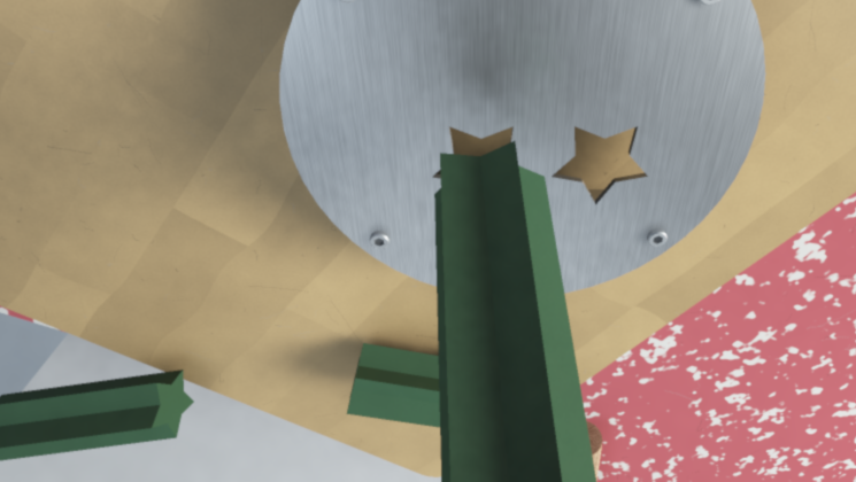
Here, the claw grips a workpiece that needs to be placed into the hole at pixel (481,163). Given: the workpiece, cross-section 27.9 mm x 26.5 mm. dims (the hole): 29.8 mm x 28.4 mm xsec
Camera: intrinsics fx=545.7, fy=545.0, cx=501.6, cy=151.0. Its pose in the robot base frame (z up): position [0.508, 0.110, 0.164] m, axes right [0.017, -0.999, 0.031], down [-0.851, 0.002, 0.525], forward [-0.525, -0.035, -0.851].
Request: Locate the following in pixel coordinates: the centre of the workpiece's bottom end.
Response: [486, 175]
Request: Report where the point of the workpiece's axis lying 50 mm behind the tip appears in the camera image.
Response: [506, 394]
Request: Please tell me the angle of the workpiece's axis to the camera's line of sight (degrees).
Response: 56°
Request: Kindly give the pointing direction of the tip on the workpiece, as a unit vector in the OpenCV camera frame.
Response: [-0.09, -0.80, 0.60]
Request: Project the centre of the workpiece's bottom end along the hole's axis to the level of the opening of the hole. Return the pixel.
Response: [485, 122]
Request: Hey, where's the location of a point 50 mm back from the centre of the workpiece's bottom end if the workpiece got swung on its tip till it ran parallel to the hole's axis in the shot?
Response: [488, 346]
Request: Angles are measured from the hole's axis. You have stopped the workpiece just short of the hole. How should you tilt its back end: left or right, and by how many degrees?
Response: Left, 4°
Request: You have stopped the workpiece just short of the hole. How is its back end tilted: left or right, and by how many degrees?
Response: Right, 4°
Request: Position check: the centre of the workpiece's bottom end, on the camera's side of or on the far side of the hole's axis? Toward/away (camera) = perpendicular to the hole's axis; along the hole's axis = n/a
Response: camera's side
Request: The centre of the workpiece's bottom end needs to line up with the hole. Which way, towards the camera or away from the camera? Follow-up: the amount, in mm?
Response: away, 14 mm
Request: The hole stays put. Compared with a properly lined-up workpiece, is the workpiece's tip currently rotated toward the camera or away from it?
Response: The tip is rotated 21° toward the camera.
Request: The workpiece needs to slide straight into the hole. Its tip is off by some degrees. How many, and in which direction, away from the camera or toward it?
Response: 21 degrees, toward the camera.
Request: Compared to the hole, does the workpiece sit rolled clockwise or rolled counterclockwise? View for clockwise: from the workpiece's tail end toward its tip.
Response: counterclockwise
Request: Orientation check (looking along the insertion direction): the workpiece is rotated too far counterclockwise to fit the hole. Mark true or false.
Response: True
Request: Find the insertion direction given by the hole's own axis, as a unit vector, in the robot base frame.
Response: [0.00, 0.00, -1.00]
